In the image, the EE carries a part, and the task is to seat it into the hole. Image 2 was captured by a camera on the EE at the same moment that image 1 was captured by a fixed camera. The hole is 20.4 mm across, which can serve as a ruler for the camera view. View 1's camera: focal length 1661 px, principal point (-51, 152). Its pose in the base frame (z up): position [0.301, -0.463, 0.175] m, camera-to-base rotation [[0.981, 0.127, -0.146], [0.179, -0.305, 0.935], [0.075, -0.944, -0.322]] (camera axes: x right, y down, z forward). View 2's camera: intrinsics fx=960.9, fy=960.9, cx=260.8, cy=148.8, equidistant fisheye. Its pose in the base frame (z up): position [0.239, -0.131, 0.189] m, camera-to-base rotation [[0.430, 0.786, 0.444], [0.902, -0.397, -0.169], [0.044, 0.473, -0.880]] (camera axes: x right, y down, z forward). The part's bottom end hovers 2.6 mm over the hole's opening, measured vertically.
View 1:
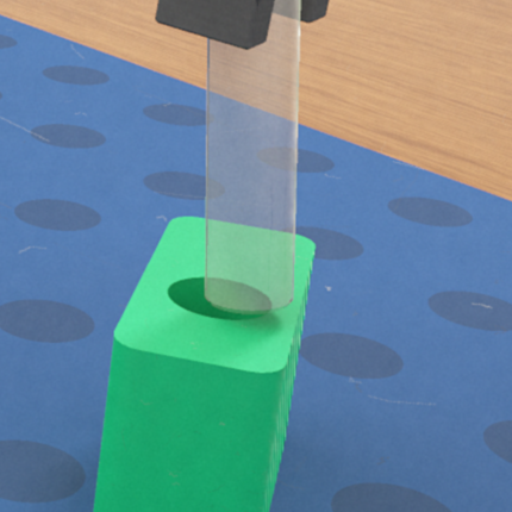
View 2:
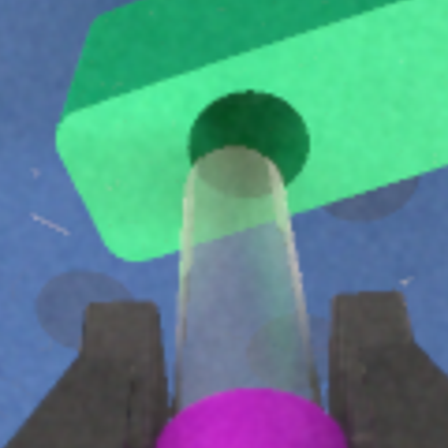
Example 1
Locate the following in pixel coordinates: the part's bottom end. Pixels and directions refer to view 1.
(248, 300)

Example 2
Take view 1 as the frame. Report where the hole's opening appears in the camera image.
(219, 297)

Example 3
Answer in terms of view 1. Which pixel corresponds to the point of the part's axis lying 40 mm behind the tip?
(252, 96)

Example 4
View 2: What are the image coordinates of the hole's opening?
(248, 146)

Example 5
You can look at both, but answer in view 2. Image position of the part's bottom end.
(234, 191)

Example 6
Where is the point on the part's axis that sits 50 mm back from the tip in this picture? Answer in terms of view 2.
(244, 354)

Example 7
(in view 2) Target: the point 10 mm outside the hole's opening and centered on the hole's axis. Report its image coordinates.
(250, 175)

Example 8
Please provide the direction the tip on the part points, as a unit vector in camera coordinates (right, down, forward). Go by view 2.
[-0.05, -0.35, 0.93]

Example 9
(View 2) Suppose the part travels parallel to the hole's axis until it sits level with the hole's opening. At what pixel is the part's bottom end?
(233, 183)

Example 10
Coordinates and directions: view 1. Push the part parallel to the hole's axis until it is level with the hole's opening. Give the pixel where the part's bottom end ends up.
(247, 313)

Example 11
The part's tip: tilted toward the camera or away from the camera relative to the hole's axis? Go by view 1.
toward

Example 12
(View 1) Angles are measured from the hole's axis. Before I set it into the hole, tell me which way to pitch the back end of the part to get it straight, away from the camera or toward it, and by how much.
Toward the camera by 3°

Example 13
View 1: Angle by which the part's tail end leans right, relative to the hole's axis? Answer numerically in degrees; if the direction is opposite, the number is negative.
-7

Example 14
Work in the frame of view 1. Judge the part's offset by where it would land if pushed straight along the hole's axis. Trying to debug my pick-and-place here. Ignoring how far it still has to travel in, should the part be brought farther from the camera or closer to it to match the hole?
Farther

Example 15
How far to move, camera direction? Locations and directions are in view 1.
5.3 mm away from the camera.

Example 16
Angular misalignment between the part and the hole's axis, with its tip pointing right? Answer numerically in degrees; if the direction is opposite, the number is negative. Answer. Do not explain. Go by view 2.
-1

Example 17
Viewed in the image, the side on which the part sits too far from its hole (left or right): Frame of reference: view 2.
Left

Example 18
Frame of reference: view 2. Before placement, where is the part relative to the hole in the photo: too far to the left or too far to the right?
It's too far to the left.
